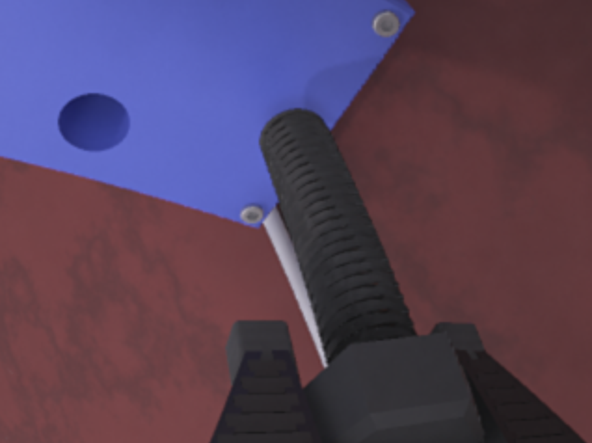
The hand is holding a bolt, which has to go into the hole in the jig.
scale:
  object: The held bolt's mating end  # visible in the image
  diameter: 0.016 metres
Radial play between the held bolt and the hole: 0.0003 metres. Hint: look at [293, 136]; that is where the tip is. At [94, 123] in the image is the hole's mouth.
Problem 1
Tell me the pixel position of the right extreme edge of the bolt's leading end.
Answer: [325, 132]
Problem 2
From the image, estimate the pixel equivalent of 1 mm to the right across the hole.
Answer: 4.3
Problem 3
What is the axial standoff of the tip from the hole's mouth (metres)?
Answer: 0.011 m
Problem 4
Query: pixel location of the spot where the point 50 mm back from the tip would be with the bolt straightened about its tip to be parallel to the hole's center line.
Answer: [352, 321]
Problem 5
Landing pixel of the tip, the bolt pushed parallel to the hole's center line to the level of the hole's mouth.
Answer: [282, 108]
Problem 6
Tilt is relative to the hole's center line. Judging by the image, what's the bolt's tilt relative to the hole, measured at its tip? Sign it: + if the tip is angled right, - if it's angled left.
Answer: -2°
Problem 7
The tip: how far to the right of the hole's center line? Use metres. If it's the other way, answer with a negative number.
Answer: 0.043
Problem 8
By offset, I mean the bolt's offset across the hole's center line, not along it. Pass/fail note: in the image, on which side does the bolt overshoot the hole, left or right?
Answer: Right
